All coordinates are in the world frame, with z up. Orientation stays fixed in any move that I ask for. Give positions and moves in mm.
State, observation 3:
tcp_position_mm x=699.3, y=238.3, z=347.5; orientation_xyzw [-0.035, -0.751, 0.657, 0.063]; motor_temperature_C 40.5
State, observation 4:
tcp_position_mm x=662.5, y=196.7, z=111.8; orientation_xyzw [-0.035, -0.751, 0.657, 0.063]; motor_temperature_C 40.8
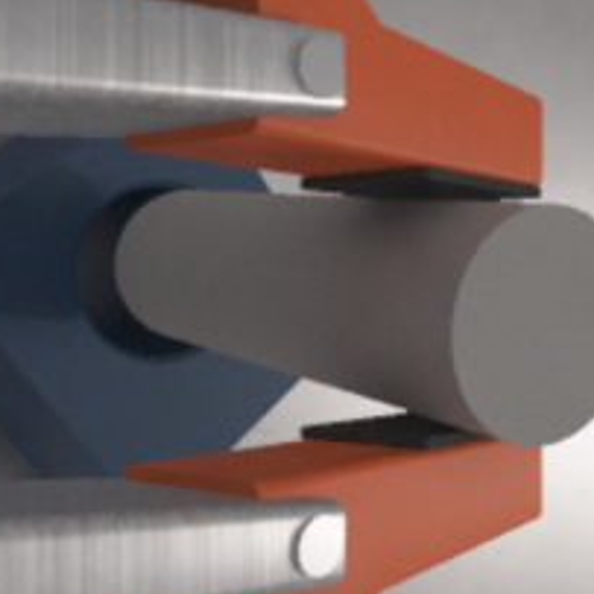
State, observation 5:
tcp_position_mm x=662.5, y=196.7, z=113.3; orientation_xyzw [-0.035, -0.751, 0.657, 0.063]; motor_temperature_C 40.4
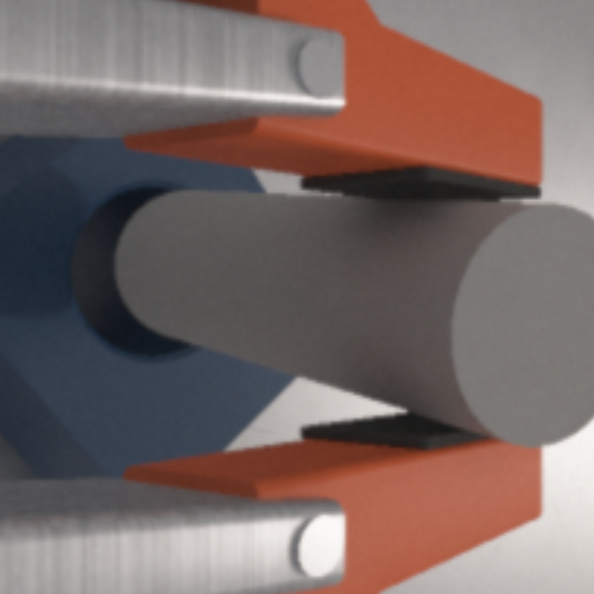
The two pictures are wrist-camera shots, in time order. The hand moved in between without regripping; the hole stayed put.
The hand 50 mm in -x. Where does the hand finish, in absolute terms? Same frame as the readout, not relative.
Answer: x=612.5, y=196.7, z=113.3
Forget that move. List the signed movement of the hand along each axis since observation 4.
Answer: x=0.0, y=0.0, z=1.5
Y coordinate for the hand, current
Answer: 196.7 mm
